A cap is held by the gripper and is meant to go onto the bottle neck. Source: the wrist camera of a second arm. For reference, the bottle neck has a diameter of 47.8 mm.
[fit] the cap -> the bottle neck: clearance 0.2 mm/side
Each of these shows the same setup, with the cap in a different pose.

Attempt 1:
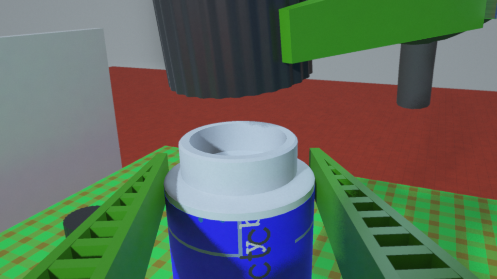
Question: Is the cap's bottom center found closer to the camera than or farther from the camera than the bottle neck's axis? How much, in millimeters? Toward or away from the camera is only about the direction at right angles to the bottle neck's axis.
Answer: closer, 1.6 mm
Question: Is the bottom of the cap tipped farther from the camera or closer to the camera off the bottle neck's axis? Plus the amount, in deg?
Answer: farther, 5°
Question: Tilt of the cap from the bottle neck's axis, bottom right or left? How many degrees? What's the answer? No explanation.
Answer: right, 5°
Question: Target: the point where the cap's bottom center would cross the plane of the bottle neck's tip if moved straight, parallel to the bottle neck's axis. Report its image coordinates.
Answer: (242, 138)
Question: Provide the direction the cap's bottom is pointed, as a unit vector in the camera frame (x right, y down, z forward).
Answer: [0.10, 0.91, 0.40]

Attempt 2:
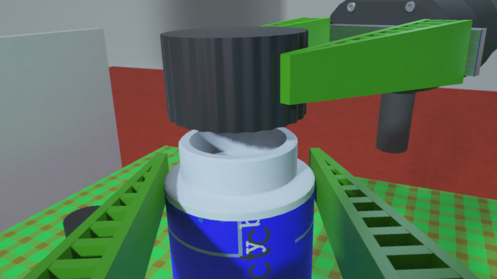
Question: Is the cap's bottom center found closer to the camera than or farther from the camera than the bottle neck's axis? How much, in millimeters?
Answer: 0.0 mm
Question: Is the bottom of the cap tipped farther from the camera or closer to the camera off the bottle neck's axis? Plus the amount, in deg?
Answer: 0°
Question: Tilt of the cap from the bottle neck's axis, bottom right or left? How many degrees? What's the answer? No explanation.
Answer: 0°
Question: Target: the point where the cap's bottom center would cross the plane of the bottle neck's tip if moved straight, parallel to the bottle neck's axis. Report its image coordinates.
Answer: (238, 137)
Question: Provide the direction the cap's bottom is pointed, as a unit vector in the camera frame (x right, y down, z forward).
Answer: [0.02, 0.94, 0.33]

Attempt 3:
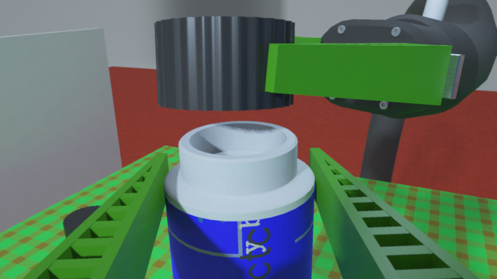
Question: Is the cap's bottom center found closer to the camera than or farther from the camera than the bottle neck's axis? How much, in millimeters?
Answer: farther, 4.8 mm
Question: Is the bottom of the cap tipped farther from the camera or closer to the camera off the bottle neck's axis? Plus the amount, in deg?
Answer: closer, 9°
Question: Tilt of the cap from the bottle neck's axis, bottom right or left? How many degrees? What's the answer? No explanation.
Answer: left, 2°
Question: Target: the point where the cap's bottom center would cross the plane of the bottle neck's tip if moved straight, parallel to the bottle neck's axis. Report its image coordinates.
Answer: (227, 134)
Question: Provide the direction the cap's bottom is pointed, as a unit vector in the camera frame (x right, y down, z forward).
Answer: [0.00, 0.98, 0.18]

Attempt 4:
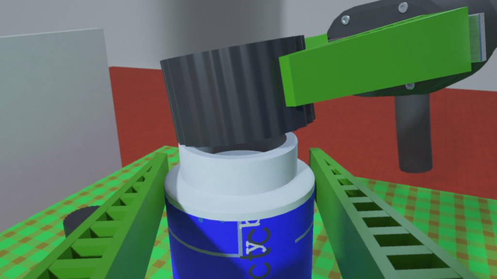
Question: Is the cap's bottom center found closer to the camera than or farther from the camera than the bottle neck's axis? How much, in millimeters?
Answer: closer, 3.8 mm
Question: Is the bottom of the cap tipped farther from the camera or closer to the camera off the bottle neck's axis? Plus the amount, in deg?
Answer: closer, 7°
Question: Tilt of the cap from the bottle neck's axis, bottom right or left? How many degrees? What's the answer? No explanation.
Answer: right, 8°
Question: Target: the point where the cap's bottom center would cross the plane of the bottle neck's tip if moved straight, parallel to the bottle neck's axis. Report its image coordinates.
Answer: (246, 140)
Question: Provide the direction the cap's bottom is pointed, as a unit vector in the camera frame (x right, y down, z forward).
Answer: [0.17, 0.96, 0.20]

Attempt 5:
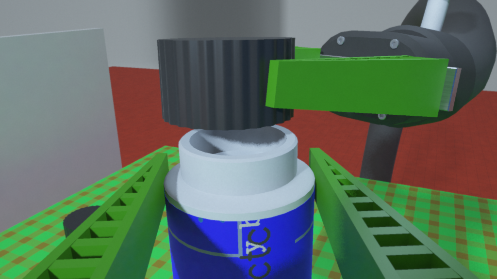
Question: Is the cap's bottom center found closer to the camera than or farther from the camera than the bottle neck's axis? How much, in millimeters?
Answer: farther, 8.0 mm
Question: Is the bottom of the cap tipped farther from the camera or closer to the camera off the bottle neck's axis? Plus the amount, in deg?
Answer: closer, 4°
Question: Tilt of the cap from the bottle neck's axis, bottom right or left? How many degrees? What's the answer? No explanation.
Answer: left, 1°
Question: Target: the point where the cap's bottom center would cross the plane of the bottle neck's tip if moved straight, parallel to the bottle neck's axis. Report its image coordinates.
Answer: (229, 131)
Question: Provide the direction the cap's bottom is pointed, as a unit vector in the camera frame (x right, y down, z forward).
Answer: [0.01, 0.96, 0.26]

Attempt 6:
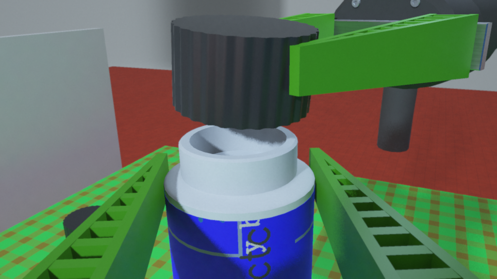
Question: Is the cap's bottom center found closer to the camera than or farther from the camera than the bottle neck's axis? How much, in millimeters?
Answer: farther, 3.1 mm
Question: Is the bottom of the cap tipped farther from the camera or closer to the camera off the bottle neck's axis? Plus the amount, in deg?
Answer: farther, 5°
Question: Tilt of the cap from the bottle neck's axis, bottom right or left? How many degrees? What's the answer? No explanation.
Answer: left, 4°
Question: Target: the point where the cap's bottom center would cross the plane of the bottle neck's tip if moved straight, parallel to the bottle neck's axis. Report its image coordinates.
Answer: (242, 134)
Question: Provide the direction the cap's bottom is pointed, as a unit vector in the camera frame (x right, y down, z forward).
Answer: [-0.05, 0.91, 0.40]

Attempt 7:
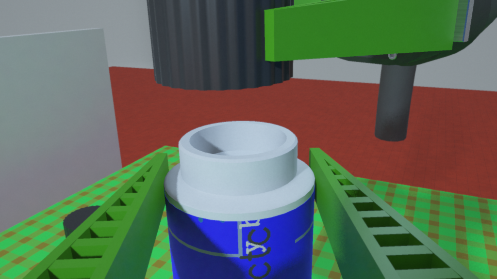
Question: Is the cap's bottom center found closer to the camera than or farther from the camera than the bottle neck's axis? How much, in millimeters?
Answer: farther, 5.2 mm
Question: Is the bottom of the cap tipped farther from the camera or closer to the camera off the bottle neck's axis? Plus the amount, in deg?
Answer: 0°
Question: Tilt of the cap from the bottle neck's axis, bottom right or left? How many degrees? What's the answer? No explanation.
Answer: 0°
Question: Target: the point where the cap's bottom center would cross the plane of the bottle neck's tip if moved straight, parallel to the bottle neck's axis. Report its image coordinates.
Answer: (227, 133)
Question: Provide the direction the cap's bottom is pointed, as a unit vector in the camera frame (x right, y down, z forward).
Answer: [0.02, 0.94, 0.33]

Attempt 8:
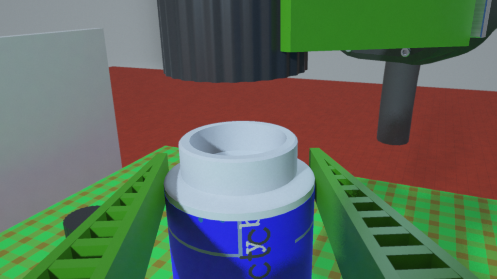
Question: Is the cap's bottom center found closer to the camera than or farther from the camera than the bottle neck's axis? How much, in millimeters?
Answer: 0.0 mm
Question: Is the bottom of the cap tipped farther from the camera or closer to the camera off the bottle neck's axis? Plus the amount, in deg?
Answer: 0°
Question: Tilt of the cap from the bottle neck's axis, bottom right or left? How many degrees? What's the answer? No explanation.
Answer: 0°
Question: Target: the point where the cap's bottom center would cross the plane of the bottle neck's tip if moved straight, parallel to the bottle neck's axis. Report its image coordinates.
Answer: (238, 137)
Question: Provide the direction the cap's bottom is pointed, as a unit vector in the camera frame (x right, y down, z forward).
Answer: [0.03, 0.95, 0.33]
